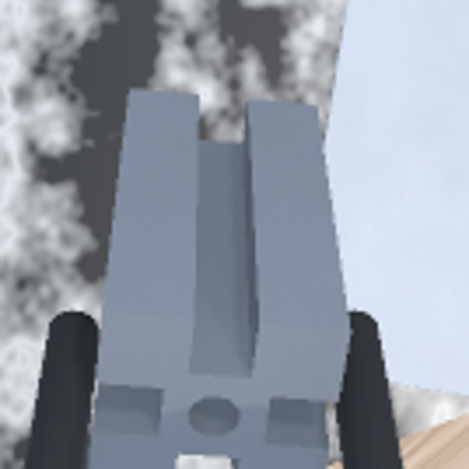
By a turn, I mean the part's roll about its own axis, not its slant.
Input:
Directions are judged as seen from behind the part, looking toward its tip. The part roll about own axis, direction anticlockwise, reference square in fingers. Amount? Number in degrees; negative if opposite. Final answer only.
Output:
-6

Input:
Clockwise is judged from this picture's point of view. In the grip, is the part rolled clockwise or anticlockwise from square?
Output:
clockwise

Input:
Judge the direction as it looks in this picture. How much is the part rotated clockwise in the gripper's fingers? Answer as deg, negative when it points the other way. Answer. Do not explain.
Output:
6

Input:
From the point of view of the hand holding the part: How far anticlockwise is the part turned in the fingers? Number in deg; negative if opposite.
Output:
-6
